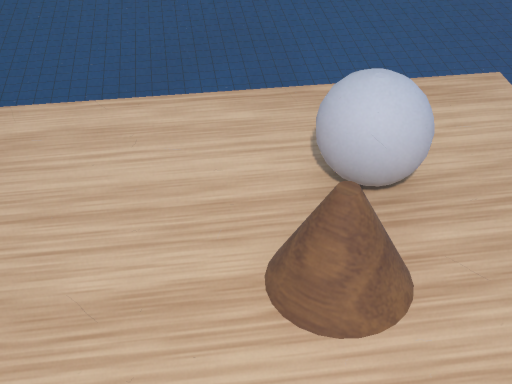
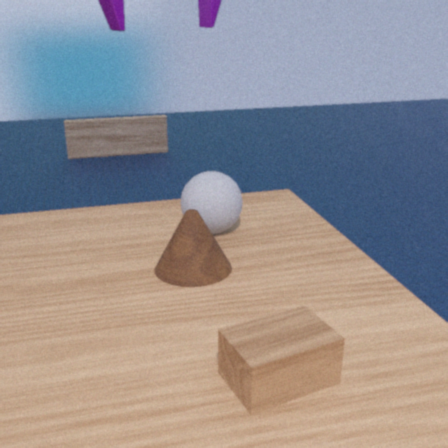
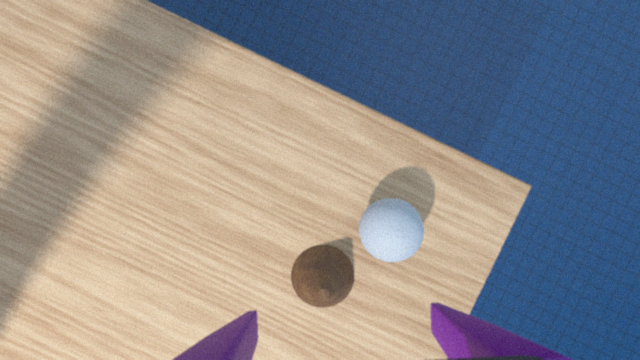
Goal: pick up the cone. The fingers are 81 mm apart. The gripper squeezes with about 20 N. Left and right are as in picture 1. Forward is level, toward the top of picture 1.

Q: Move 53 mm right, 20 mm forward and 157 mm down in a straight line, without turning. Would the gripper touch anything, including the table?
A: No.
